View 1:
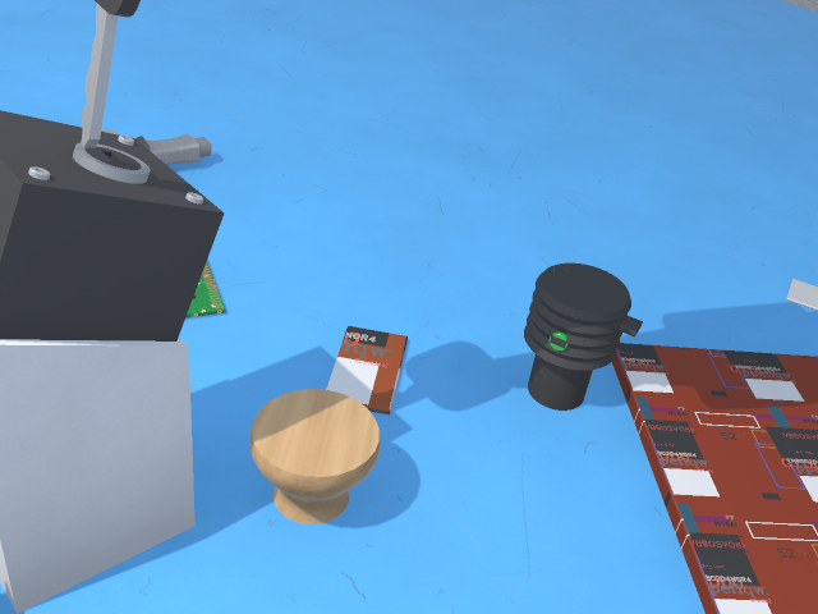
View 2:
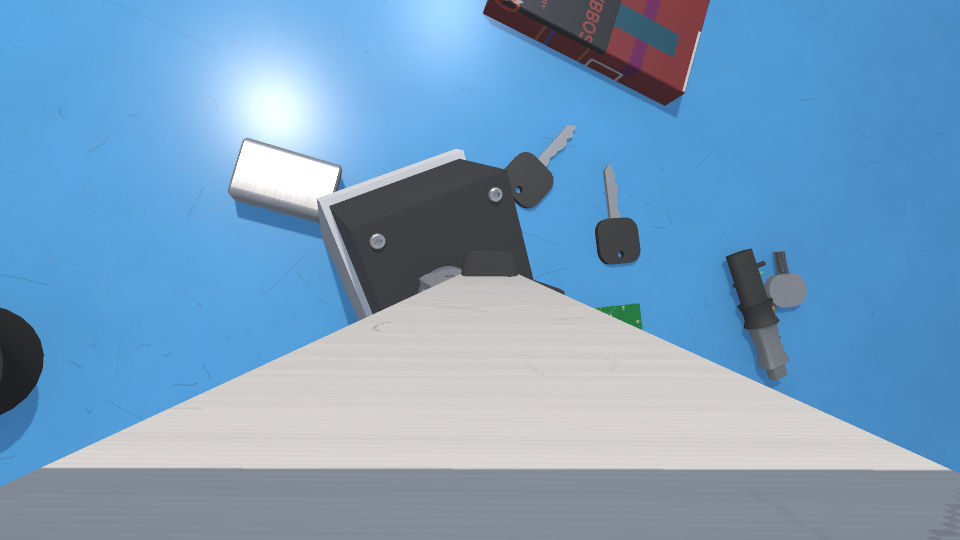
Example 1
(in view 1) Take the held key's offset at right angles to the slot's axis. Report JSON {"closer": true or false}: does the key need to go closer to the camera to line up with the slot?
{"closer": false}
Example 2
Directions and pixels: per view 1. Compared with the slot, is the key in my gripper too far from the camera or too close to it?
It's too close to the camera.
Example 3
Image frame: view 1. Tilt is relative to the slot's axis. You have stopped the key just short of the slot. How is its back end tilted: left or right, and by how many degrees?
Left, 8°
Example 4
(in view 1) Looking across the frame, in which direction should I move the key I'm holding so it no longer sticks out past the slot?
To the right.
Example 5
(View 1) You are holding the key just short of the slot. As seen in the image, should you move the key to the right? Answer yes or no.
Yes
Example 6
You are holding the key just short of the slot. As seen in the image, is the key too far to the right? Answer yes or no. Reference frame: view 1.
No
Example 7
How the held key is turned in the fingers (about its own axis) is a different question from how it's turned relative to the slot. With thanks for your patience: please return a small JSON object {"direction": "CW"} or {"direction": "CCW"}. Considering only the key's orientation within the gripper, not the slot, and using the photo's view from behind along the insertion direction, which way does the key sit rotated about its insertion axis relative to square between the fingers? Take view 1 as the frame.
{"direction": "CCW"}
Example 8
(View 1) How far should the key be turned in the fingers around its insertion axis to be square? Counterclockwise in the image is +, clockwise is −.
-10°
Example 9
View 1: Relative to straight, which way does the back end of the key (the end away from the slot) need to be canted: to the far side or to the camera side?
Far side
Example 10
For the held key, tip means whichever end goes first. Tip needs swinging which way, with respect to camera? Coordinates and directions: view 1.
Toward the camera.
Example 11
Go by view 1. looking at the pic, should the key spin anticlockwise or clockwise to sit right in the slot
anticlockwise
